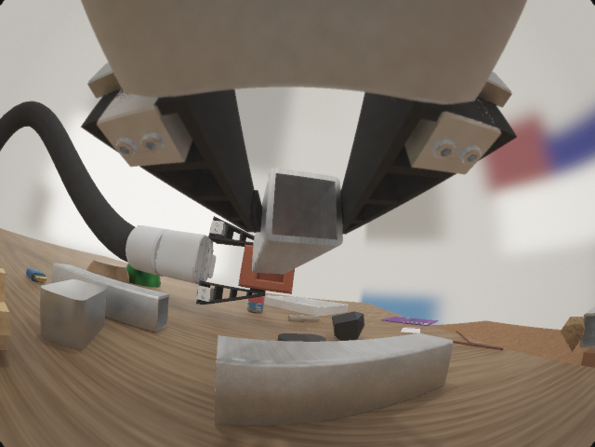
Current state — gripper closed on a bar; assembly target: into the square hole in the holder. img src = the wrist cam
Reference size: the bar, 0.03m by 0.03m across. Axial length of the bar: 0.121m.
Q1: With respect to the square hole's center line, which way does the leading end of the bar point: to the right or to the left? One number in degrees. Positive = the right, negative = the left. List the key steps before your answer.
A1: Leading end at (269, 256)
50 mm back along its center line: (278, 244)
If it were straight, that would be at (261, 241)
The difference has a component of 16.9 px to the right
At about 1.47 px/mm, that's 16.9 / 1.47 = 11.5 mm
Its tail end leans asin(11.5 / 50) = 13° that way, so its leading end points to the left
Final answer: -13
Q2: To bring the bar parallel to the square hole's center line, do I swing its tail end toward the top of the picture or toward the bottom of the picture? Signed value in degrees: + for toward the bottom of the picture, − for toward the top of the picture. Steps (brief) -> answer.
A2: Leading end at (269, 256)
50 mm back along its center line: (278, 244)
If it were straight, that would be at (261, 241)
The difference has a component of 2.0 px toward the bottom of the picture
At about 1.44 px/mm, that's 2.0 / 1.44 = 1.4 mm
Its tail end leans asin(1.4 / 50) = 2° that way, so its leading end points toward the top of the picture
Final answer: -2
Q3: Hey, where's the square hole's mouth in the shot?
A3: (271, 267)
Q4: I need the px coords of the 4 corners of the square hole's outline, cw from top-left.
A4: (260, 252), (286, 256), (282, 282), (256, 278)
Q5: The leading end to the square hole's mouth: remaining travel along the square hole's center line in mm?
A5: Hard to tell when looking along the axis: probably 46 to 73 mm. A side view would settle it.
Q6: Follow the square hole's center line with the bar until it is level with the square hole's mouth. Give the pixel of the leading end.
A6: (276, 267)
